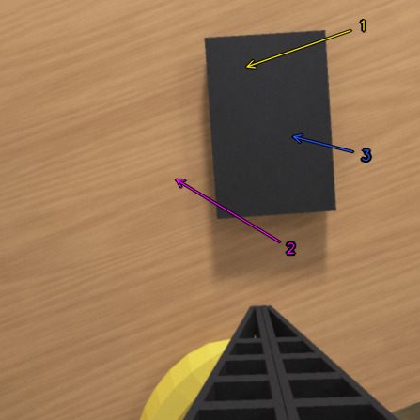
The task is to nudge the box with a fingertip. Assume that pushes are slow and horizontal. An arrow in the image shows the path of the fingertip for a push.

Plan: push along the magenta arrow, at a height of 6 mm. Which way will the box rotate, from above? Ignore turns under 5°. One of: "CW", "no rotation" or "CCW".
CW

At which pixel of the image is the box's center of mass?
(269, 128)

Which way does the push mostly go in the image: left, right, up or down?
left

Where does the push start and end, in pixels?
From (279, 241) to (176, 179)
